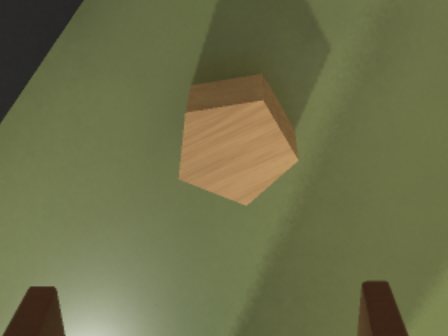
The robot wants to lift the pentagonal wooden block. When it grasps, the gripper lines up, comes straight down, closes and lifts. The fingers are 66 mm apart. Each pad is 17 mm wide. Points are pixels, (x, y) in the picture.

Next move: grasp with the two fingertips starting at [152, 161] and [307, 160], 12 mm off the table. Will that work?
Yes
